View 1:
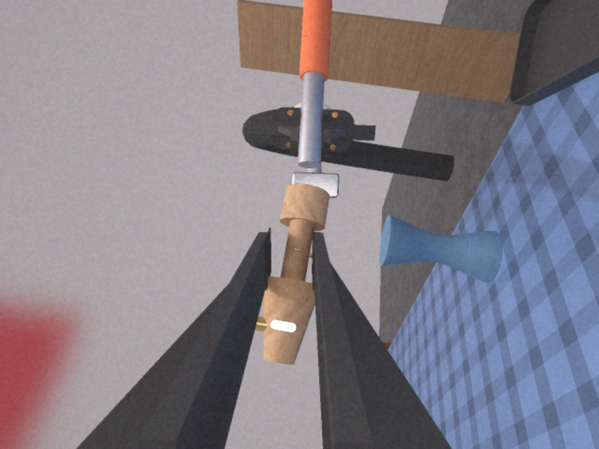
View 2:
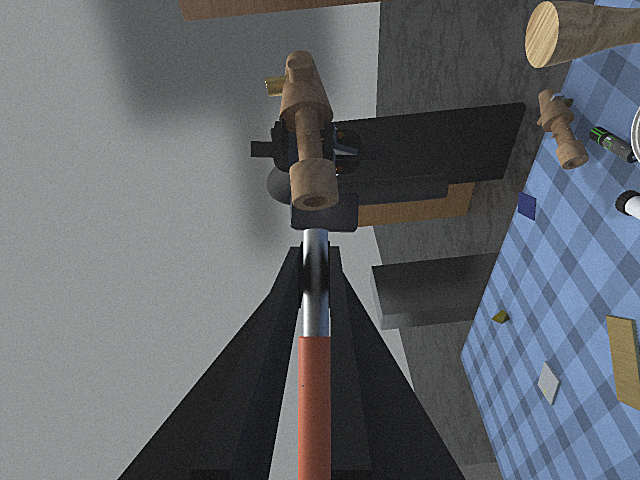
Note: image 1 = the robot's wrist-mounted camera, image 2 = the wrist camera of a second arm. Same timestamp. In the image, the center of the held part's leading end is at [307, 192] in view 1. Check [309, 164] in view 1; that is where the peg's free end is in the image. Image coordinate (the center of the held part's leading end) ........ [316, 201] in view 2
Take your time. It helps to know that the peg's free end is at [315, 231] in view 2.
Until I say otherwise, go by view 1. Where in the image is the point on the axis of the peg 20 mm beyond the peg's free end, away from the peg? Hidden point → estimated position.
[306, 208]

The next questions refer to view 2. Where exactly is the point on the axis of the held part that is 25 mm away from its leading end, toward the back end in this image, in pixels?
[309, 148]

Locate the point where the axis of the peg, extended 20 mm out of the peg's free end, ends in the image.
[315, 185]

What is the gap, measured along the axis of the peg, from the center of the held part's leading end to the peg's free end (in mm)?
12.6

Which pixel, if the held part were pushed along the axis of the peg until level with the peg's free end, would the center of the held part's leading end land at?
[316, 231]

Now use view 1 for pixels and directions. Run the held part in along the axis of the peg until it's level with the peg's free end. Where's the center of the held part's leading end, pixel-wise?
[309, 164]

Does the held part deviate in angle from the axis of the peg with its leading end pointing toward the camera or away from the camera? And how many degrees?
6 degrees away

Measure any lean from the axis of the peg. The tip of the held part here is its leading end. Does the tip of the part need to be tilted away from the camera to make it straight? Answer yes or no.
no

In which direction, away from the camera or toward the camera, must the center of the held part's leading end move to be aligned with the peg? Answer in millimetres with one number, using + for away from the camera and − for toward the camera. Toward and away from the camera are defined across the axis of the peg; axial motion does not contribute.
-0.2

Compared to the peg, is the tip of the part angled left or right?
Right.
